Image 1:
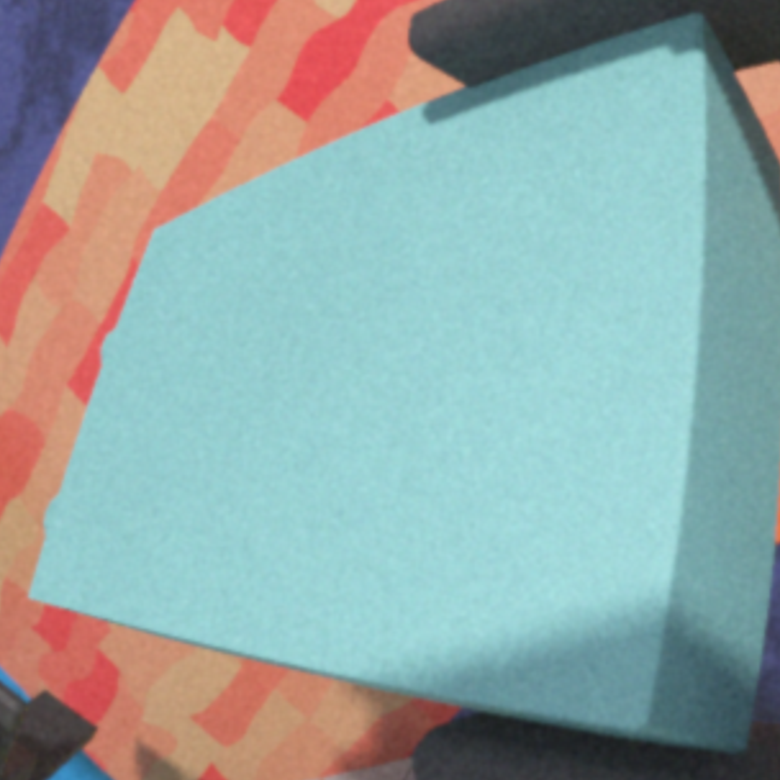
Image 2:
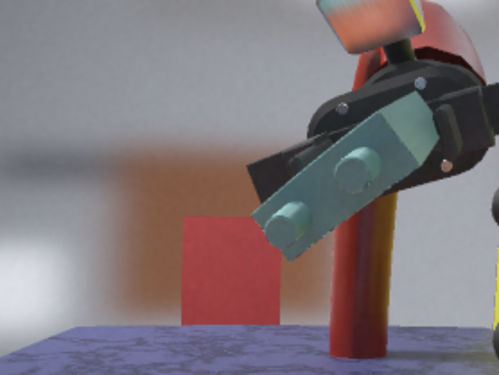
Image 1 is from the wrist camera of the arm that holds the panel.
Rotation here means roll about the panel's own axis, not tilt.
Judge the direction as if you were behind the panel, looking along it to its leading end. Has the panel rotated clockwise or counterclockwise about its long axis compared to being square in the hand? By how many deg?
19.1° clockwise
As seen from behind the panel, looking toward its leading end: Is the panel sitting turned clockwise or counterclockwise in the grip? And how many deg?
19.1° clockwise
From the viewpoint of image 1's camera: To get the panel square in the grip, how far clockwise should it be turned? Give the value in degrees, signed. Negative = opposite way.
-19.1
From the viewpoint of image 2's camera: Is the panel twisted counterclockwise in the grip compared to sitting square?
yes
